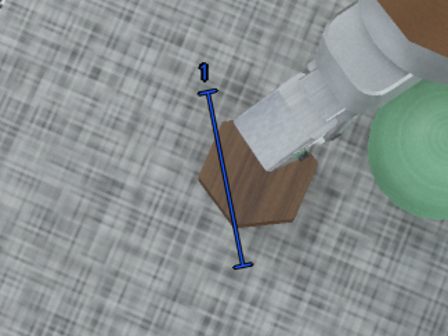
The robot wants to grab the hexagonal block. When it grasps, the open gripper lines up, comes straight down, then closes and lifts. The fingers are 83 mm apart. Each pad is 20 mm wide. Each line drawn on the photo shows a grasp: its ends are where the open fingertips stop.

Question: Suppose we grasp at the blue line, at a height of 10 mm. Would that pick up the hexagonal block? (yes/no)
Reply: yes
